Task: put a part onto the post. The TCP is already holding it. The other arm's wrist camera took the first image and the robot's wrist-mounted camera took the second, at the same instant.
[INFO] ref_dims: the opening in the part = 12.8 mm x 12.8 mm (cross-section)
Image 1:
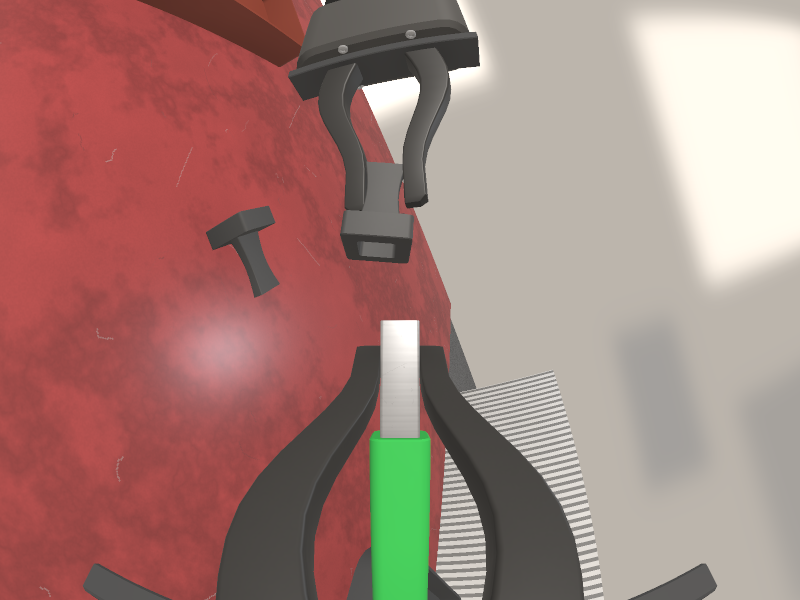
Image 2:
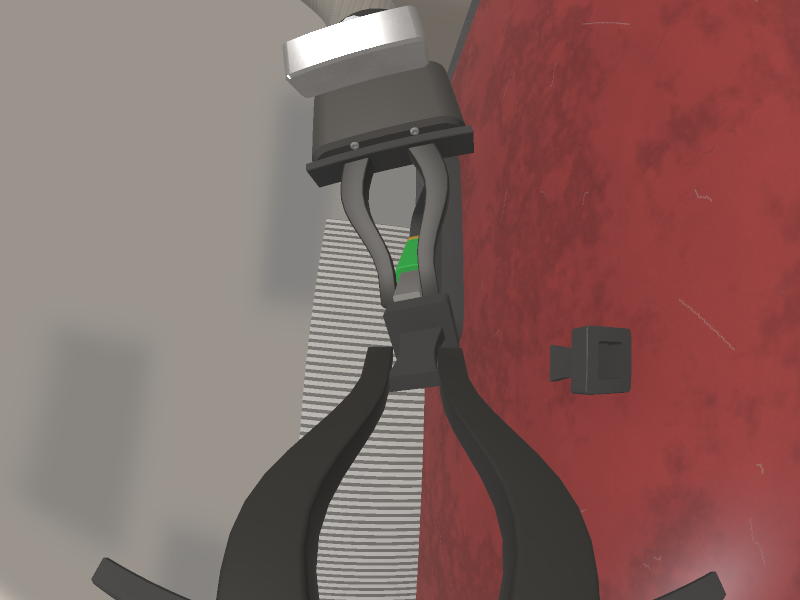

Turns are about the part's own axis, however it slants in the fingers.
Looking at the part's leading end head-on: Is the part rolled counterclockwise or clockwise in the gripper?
Clockwise
